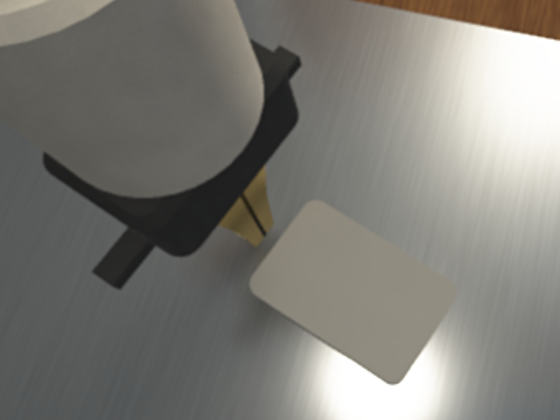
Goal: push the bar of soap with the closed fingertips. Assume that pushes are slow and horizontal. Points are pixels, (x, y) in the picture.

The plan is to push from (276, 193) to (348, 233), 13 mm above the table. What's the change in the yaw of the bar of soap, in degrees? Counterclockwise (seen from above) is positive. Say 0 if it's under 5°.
-13
